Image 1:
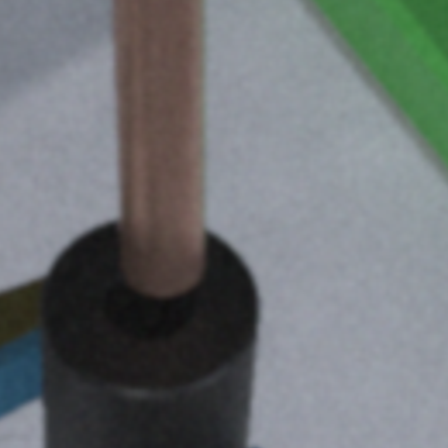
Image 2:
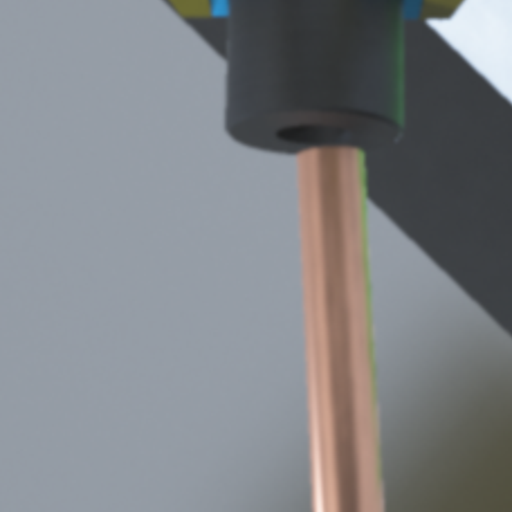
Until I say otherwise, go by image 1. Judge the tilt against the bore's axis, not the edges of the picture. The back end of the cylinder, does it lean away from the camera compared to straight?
Yes
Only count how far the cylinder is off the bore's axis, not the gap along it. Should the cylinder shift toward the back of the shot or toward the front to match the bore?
Toward the front
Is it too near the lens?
No
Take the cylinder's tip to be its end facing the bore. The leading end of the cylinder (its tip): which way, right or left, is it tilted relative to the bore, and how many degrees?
Right, 2°
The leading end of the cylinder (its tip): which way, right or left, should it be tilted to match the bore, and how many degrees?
Left, 2°
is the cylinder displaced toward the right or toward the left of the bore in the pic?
toward the right
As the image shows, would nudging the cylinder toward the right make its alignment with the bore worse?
Yes
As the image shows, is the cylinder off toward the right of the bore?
Yes
